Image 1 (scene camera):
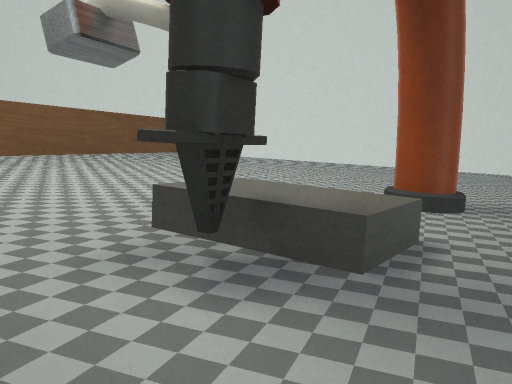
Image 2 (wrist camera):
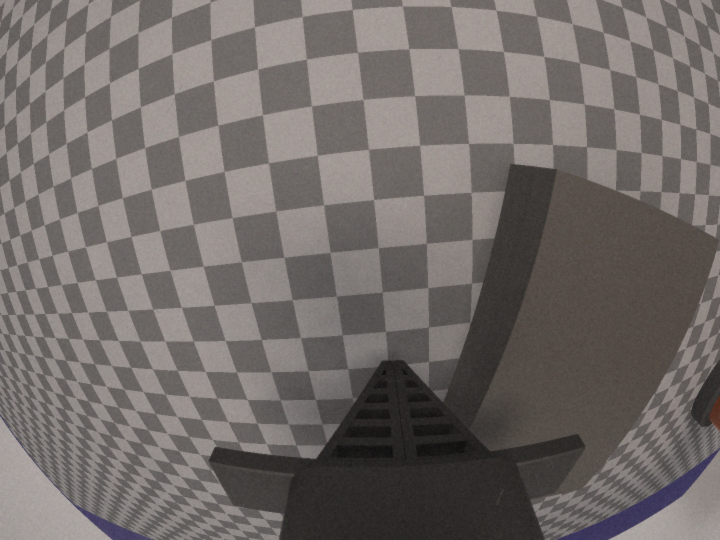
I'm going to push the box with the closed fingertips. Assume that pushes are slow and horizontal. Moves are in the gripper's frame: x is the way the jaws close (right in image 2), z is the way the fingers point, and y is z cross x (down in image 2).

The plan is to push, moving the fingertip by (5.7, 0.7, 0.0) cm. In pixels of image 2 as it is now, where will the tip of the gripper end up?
(521, 375)

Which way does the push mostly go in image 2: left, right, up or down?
right

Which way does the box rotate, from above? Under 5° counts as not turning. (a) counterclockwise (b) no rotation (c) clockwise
b
